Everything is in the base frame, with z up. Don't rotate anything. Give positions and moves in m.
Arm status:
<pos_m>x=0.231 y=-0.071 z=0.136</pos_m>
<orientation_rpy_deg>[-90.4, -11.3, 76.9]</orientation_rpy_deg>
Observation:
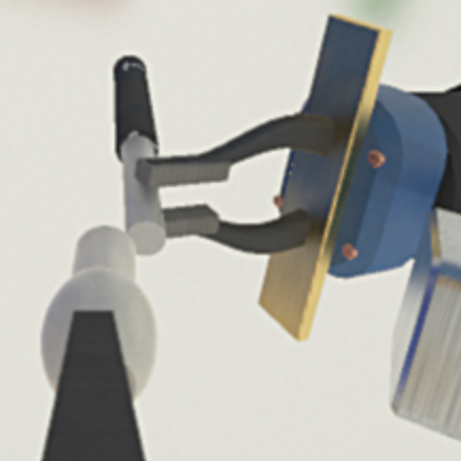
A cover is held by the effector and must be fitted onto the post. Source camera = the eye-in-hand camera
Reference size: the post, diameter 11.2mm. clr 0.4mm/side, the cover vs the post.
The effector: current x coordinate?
0.231 m
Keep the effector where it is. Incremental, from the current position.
x=0.000 y=0.000 z=0.000
